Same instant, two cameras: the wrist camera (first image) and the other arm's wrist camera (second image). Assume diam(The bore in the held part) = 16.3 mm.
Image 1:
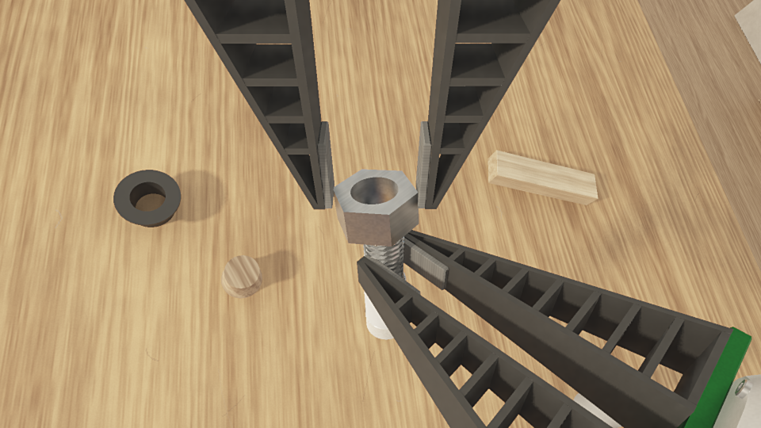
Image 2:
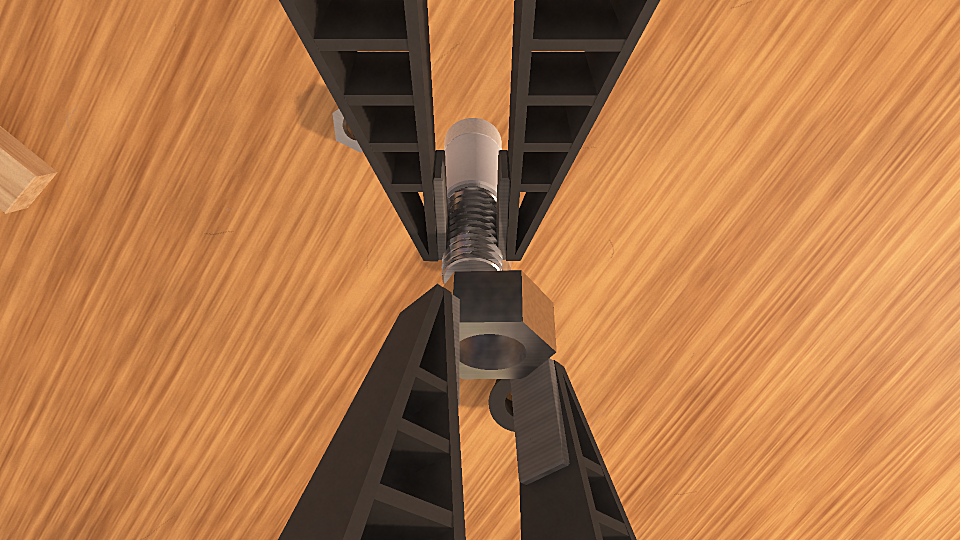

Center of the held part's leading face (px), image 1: (377, 221)
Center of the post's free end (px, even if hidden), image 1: (383, 230)
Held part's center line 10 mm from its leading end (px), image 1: (375, 198)
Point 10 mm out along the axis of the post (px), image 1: (382, 211)
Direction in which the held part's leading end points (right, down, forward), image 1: [0.07, 0.79, 0.61]
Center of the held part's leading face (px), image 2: (490, 302)
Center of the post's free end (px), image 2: (472, 280)
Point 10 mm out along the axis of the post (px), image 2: (472, 310)
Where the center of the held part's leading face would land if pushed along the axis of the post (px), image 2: (490, 274)
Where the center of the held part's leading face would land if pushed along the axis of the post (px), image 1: (378, 239)
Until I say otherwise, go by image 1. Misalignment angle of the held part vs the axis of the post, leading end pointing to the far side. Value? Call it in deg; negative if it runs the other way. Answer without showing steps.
-5
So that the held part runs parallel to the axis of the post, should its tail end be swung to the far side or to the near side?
Near side
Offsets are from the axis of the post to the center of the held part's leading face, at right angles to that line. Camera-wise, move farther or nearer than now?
Farther
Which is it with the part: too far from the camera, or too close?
Too close to the camera, 4.4 mm.
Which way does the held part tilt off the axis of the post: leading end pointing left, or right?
Right
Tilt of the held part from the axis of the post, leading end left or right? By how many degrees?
Right, 2 degrees
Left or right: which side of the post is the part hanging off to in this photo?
left
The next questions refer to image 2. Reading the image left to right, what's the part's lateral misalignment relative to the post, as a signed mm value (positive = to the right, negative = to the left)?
+4.5 mm
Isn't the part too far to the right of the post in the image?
Yes
